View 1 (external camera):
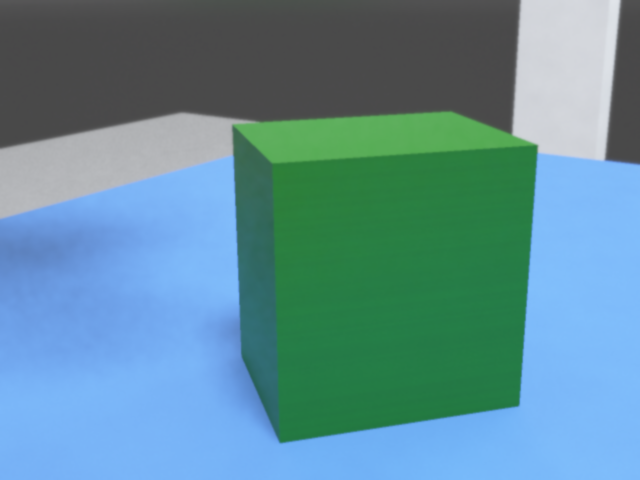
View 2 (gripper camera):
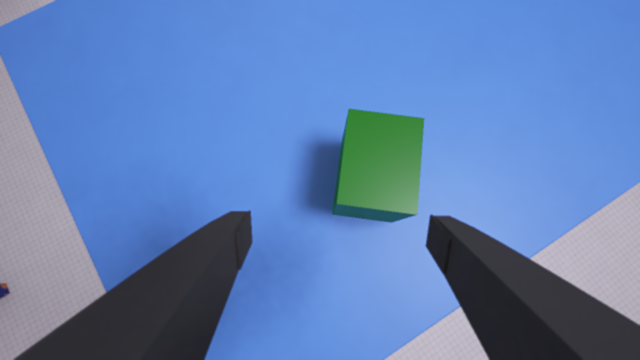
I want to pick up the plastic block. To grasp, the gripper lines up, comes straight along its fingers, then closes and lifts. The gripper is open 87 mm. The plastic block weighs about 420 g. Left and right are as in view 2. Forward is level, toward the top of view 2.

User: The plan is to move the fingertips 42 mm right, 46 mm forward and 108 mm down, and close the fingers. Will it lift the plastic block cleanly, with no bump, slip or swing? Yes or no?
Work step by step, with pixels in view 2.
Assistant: Open fingertips: (328, 180) and (428, 182)
Their height above the table: 68 mm
Way in: clear.
The fingers overlap it by 29 mm from their tips.
Width at the pads: 65 mm
Once gripped, the pads press on it about 5° from head-on.
Weight: about 420 g
Center of mass: (372, 172)
The pads can hold that.
Answer: Yes
